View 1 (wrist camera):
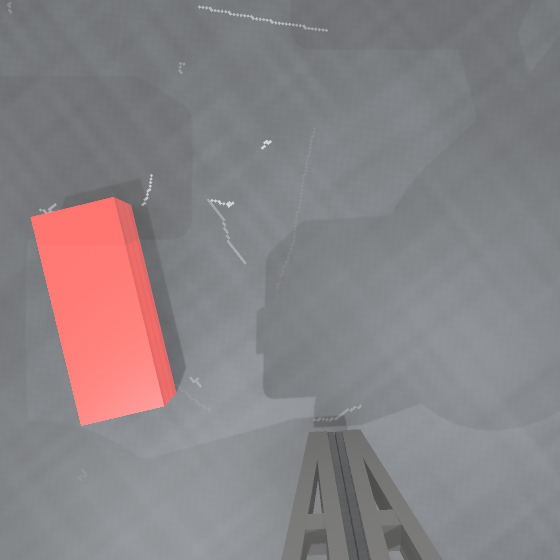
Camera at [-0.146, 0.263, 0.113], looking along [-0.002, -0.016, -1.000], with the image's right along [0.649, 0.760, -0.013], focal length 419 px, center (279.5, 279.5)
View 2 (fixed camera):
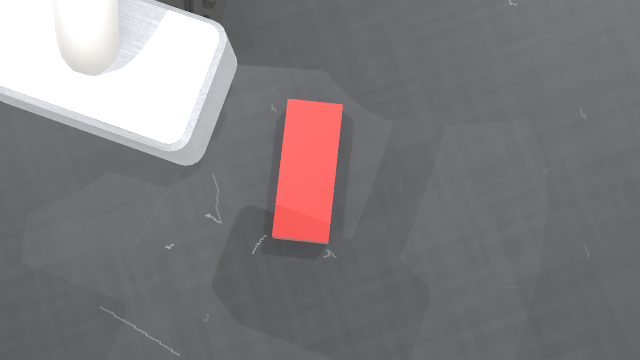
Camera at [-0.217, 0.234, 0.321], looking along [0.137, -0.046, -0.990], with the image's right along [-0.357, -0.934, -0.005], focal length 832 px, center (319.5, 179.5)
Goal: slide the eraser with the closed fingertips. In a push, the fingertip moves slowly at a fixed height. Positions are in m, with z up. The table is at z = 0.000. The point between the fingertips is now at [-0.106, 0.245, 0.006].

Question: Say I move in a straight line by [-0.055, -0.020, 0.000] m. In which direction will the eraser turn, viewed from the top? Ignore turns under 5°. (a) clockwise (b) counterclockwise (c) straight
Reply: a

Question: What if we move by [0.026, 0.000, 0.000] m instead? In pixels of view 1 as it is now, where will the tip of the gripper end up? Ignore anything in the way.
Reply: [399, 514]
